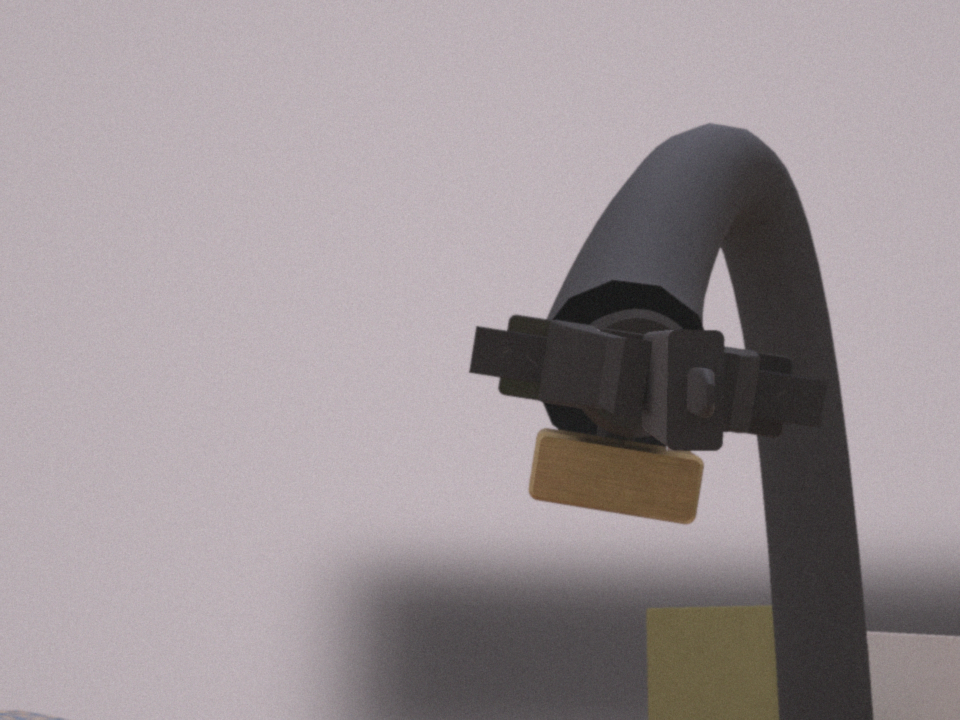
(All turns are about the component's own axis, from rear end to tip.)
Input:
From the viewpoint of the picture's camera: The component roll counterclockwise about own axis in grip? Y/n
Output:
yes
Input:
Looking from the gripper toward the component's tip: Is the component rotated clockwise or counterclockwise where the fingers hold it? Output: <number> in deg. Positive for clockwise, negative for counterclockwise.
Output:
+8.2
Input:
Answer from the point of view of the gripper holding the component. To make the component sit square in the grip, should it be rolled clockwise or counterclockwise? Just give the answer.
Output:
counterclockwise
